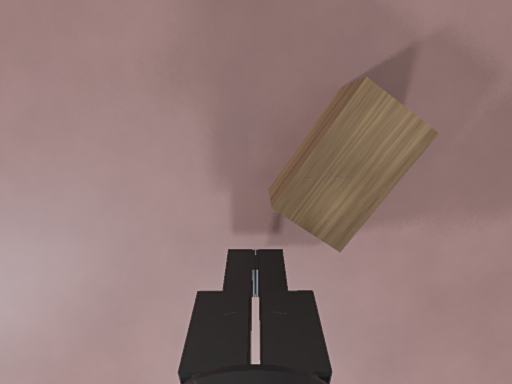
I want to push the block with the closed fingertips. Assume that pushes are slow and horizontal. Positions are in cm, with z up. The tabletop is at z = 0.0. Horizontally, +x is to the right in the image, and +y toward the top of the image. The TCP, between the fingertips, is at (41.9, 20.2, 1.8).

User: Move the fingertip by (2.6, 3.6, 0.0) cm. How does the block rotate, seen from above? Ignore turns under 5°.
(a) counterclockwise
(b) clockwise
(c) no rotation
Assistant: c
